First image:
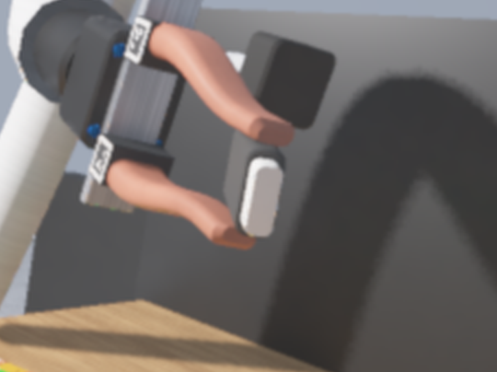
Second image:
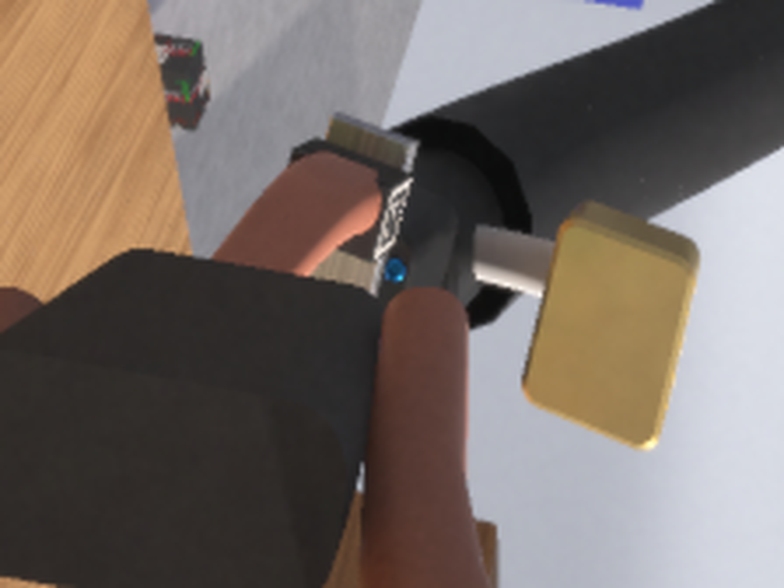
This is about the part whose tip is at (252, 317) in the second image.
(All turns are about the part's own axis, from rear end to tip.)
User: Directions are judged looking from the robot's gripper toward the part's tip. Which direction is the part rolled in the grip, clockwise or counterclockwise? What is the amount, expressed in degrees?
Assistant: Clockwise, 9°
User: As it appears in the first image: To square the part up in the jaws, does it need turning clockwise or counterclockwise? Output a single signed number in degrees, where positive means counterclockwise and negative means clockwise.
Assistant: -9
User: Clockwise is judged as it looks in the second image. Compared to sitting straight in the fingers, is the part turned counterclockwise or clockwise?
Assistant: Clockwise
